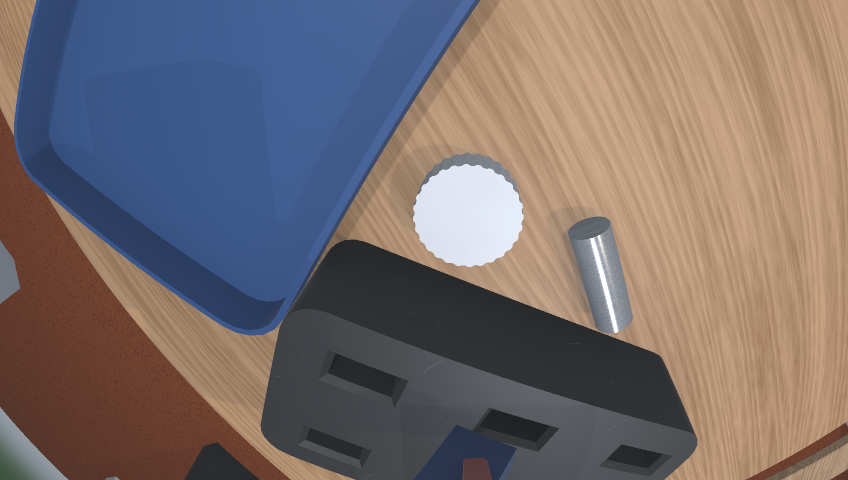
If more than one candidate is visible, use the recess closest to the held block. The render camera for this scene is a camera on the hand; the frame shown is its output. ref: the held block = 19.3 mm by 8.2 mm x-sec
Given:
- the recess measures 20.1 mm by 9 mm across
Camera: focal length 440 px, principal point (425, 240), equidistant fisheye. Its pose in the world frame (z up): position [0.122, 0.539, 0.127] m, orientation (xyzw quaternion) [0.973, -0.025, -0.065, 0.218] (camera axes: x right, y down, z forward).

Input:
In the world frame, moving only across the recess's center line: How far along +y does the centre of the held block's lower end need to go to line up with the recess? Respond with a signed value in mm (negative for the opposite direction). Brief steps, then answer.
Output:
Move right ≈ 8.9 mm, along [1.00, 0.04, 0.00]
Move to the far side ≈ 1.3 mm, along [0.04, -1.00, 0.00]
y: 8.9 × 0.04 + 1.3 × -1.0 = -0.9 mm
So: -0.9
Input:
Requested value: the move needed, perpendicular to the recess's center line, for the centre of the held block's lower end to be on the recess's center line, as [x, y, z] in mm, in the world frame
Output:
[8.9, -1.0, 0.0]
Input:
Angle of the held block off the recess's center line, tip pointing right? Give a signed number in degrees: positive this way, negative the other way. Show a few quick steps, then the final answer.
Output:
Tip at (485, 444)
10 mm back along its center line: (470, 467)
If it were straight, that would be at (484, 471)
The difference has a component of 14.6 px left
At about 3.6 px/mm, that's 14.6 / 3.6 = 4.1 mm
Its rear end leans asin(4.1 / 10) = 24° that way, so its tip points right
So: 24
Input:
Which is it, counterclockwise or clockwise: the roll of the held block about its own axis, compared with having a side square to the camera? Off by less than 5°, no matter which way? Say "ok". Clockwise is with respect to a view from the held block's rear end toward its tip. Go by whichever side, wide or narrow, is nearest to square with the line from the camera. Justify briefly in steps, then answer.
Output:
Across its tip, its midline runs from (458, 433) to (513, 454)
Square to the camera, that would run from (459, 428) to (511, 459)
So it's rolled about 15° counterclockwise
So: counterclockwise
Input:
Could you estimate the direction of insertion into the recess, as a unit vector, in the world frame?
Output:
[0.00, 0.00, -1.00]
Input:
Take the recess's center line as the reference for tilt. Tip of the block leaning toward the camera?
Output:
No
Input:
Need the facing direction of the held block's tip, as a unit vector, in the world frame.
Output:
[0.41, -0.06, -0.91]
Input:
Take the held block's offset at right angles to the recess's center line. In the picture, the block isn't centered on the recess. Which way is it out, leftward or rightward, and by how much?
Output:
Leftward, 8.9 mm
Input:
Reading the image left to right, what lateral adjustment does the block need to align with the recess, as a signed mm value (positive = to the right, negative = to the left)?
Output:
+8.9 mm
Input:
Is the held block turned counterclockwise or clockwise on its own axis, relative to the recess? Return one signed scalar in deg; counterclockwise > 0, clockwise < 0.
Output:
21
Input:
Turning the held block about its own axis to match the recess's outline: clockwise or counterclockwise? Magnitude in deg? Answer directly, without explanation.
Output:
clockwise, 21°
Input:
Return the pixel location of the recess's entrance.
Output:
(514, 431)
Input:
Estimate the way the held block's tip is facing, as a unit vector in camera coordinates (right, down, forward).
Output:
[0.51, -0.34, 0.79]
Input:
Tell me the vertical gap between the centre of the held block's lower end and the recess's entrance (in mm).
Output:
5.8 mm
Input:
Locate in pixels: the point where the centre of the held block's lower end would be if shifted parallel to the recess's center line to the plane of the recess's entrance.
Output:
(485, 429)
